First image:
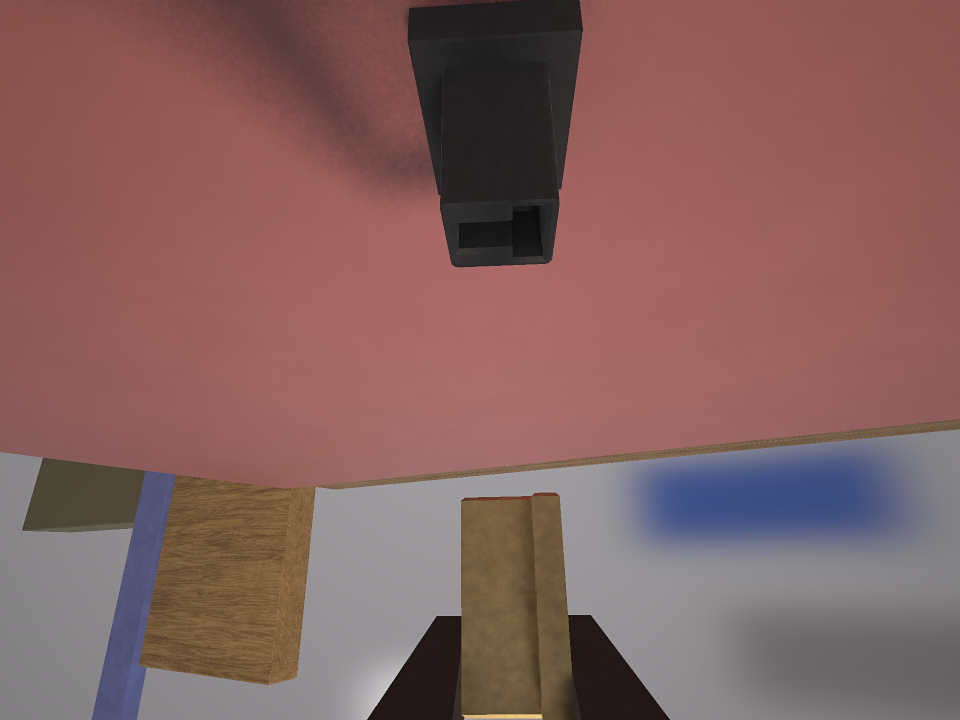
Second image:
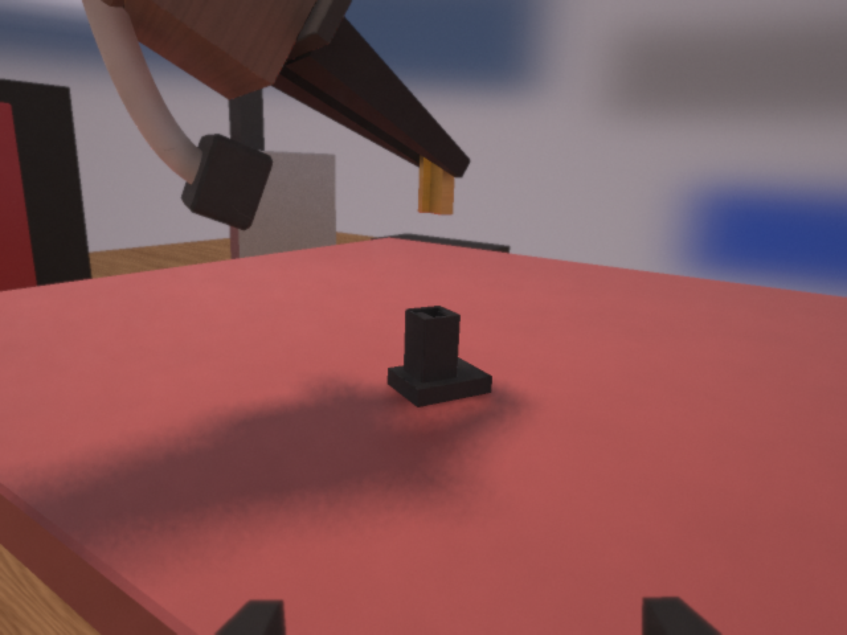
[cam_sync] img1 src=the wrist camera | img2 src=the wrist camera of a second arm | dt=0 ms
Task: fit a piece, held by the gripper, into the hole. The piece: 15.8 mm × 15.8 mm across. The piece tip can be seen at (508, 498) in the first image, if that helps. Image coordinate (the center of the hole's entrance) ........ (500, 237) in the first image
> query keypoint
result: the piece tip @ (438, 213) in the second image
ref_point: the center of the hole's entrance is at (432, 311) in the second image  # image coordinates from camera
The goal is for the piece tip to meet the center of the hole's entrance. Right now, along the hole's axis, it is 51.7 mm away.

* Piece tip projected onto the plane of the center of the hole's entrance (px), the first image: (500, 240)

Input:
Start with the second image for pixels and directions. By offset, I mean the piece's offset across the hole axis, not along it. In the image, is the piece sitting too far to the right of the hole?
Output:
Yes

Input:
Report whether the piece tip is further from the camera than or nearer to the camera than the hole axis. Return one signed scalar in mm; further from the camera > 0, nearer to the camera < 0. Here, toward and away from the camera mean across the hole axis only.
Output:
0.6
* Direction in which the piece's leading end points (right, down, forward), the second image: [-0.03, 0.96, 0.26]
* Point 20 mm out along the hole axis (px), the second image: (434, 274)
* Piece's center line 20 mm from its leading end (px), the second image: (440, 173)

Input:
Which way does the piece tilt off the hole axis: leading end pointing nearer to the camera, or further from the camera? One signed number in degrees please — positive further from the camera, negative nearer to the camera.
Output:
-0.2
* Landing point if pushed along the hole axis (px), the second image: (434, 311)
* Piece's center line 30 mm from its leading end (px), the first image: (516, 704)
